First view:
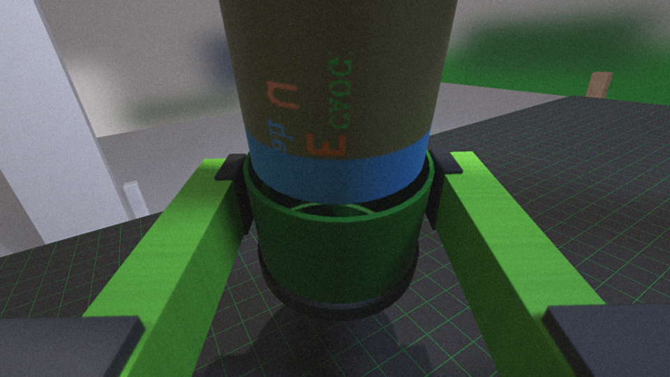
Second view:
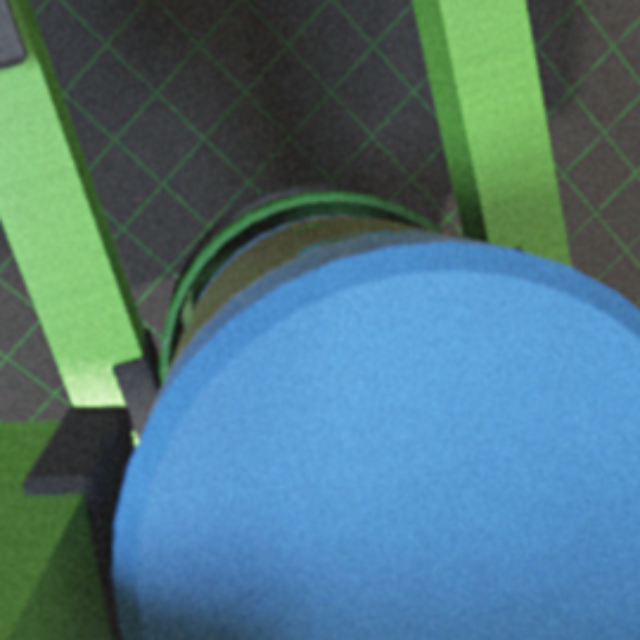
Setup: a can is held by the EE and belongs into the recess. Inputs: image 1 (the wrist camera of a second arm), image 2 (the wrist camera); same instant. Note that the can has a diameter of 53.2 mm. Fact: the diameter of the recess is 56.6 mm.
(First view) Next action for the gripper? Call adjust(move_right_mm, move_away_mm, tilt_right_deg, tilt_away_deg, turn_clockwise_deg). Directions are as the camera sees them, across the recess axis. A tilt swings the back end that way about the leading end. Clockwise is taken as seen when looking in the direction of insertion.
adjust(0.4, -0.6, 0, 0, 0)
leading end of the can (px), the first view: [337, 154]
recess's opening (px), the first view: [338, 156]
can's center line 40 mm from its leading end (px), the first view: [337, 10]
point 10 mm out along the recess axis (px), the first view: [338, 127]
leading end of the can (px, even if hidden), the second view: [339, 375]
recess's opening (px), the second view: [336, 372]
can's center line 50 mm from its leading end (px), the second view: [373, 440]
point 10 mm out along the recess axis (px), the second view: [341, 382]
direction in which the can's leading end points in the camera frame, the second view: [-0.13, -0.27, 0.95]
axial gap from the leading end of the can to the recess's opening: 0 mm
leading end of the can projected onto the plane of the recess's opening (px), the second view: [338, 374]
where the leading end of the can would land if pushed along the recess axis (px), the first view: [337, 155]
